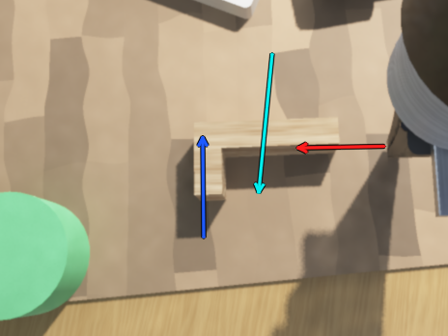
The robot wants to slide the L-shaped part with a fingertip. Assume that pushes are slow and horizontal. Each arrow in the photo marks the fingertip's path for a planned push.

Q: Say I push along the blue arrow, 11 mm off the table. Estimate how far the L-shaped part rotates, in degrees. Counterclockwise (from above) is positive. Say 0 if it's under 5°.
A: -37

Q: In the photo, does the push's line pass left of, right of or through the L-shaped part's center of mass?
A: Left of it

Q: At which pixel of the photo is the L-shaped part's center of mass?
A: [253, 147]

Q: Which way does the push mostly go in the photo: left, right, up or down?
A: up
